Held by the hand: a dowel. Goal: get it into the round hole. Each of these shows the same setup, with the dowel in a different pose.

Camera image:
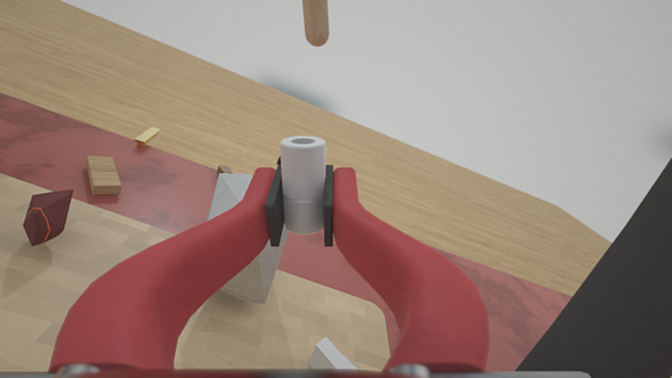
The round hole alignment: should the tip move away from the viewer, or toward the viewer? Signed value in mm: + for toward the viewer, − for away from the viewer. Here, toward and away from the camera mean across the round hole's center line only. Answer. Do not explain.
7
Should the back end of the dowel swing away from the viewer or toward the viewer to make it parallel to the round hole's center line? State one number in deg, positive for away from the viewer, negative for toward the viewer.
1
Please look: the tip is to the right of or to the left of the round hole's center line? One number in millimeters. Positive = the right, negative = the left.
4
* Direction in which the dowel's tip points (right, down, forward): [0.05, 0.91, 0.41]

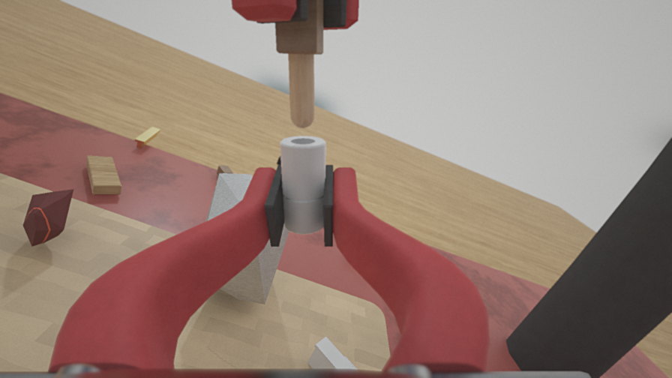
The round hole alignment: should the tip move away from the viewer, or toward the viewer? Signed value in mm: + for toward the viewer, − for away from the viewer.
0
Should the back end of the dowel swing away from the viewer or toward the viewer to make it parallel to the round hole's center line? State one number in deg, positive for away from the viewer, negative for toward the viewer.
0
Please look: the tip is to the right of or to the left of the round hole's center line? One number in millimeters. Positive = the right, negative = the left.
0
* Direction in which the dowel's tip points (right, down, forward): [-0.02, 0.92, 0.39]
